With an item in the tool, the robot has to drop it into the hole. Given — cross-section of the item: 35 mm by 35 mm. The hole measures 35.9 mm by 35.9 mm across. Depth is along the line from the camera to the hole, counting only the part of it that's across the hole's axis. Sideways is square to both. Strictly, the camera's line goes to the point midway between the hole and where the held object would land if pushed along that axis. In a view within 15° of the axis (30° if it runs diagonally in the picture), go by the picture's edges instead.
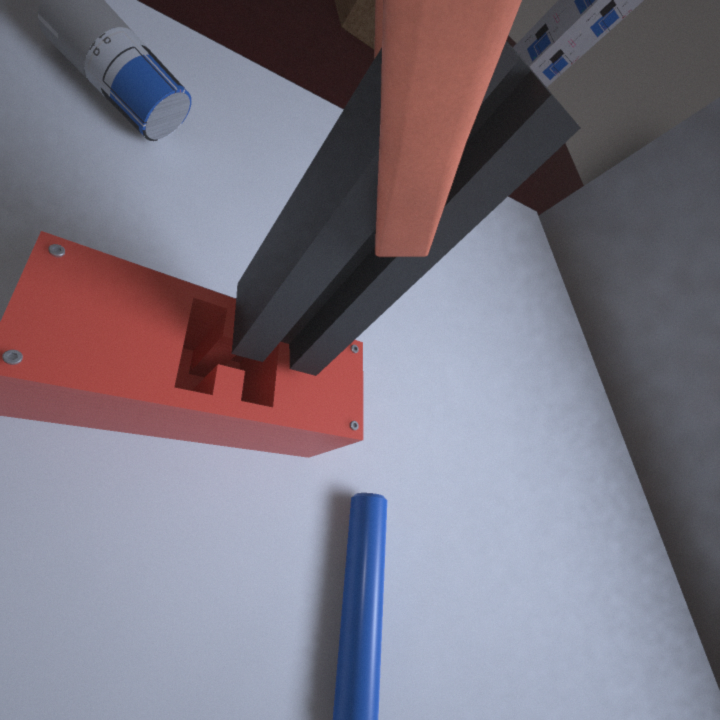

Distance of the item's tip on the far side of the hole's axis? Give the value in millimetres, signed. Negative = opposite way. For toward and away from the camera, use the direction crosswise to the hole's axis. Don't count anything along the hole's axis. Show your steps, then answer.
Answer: Tip at [276, 329], hole at [233, 353]
Gap along the axis ≈ 3.5 mm
Pushed straight in, it lands at [273, 333]
Its miss has a component of 42.0 px away from the camera
Scale that way ≈ 2.16 px/mm
Offset = 42.0 / 2.16 = 19.4 mm
Final answer: 19.4
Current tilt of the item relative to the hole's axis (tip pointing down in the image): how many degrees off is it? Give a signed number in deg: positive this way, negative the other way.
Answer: 6
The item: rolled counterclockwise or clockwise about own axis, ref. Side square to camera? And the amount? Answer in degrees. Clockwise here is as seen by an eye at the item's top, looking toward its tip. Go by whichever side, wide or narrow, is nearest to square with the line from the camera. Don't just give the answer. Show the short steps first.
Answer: Across its tip, its midline runs from [234, 316] to [314, 341]
Square to the camera, that would run from [241, 301] to [310, 356]
So it's rolled about 29° counterclockwise
Final answer: counterclockwise, 29°
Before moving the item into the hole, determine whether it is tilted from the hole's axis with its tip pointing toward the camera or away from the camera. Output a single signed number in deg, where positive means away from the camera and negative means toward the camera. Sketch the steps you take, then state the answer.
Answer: If it were straight, the item would be seen about 36° from end-on
It's seen about 45° from end-on
Its top leans 45 - 36 = 9° away from the camera, so its tip points toward the camera
Final answer: -9
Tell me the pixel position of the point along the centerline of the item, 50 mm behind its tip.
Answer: [345, 244]
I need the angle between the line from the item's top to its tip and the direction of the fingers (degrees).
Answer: 38°
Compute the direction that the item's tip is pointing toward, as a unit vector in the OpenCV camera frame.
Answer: [-0.58, 0.51, 0.64]
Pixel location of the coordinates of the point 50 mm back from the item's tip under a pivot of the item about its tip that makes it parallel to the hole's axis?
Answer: [347, 266]
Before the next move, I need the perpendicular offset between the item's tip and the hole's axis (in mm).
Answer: 20.0 mm
